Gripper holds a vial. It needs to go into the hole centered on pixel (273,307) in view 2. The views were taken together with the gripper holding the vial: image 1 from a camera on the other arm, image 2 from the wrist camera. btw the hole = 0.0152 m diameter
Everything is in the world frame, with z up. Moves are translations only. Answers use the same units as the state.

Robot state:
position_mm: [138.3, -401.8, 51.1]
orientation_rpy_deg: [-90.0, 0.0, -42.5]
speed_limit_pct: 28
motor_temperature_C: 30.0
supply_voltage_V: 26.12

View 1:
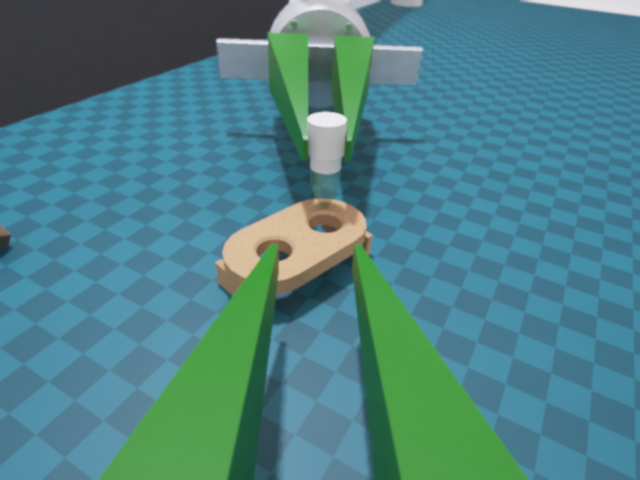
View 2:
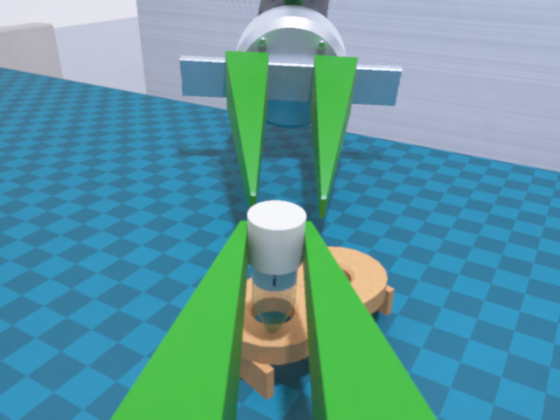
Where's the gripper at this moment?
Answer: [138.3, -401.8, 51.1]
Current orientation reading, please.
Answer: [-90.0, 0.0, -42.5]
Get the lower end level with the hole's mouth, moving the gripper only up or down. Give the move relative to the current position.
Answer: [0.0, 0.0, -0.2]
